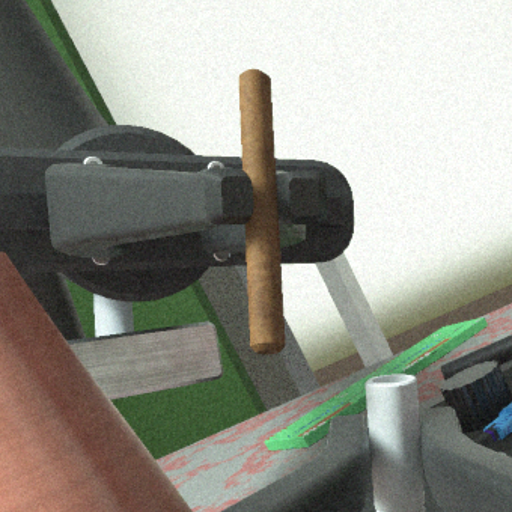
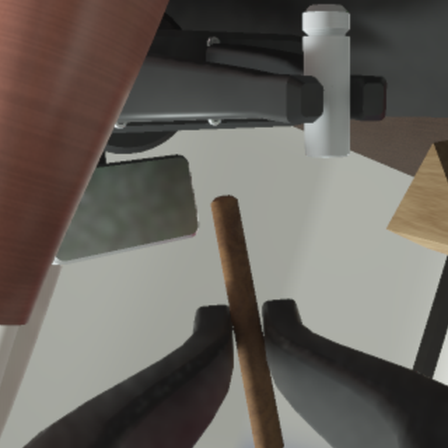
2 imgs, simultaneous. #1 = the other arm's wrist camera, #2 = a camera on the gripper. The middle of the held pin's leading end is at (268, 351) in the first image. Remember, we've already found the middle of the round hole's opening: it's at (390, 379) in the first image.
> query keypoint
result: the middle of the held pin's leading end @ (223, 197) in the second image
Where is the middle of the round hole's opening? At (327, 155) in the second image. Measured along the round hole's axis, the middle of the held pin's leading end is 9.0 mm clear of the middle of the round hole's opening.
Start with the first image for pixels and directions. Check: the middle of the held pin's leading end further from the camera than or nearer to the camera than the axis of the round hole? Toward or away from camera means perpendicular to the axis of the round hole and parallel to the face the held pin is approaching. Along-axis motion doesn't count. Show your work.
The first image: tip at (268, 351), round hole at (390, 379)
The second image: tip at (223, 197), round hole at (327, 155)
Let g be the gap along the axis, d the offset away from the first image's camera, and s the offset to the right in the first image
s ≈ -22.5 mm
In the first image it looks 6.8 mm out along the axis: 0.98 g + 0.2 d + 0.01 s = 6.8
In the second image it looks -23.7 mm across the axis (right is positive): 0.47 d + 0.88 s = -23.7
Solving: g = 8.9 mm, d = -8.3 mm
So: Nearer
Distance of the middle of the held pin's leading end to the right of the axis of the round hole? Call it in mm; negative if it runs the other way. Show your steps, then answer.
Tip at (268, 351), round hole at (390, 379)
Gap along the axis ≈ 9.0 mm
Pushed straight in, it lands at (273, 399)
Its miss has a component of 119.0 px to the left
Scale that way ≈ 5.29 px/mm
Offset = 119.0 / 5.29 = 22.5 mm
So: -22.5
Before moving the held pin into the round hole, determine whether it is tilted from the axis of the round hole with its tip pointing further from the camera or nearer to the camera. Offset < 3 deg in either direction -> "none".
Nearer
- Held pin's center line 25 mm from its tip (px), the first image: (262, 224)
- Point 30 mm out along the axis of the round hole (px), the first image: (380, 229)
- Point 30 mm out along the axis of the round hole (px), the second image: (328, 282)
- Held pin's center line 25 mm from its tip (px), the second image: (243, 306)
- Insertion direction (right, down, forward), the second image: [0.00, -0.98, -0.18]
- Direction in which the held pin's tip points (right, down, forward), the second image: [-0.21, -0.97, 0.16]
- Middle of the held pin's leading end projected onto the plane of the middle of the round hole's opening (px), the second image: (222, 158)
